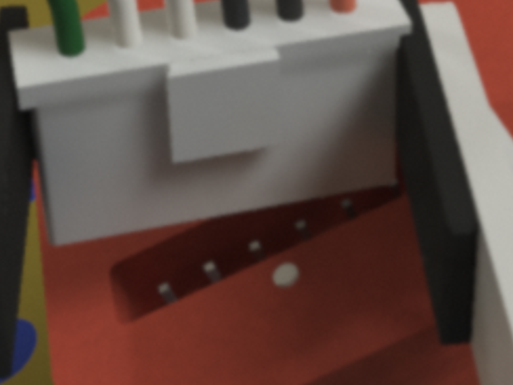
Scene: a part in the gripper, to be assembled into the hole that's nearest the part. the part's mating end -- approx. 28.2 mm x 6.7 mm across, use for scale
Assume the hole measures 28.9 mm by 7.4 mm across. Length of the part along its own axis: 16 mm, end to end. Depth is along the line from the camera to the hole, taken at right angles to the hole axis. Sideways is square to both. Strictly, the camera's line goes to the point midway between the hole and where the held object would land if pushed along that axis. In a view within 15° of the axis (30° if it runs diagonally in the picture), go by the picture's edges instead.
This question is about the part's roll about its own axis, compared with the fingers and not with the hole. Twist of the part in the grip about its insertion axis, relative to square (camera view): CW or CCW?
CCW
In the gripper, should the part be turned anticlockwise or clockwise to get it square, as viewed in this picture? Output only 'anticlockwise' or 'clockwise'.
clockwise
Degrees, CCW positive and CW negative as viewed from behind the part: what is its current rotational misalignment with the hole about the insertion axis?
2°
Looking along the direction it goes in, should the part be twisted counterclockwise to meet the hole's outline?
No.
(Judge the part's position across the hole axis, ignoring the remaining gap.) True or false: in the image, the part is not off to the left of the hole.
False
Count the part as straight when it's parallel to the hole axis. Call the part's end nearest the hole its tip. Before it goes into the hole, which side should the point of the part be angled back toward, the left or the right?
It should be angled back toward the right.
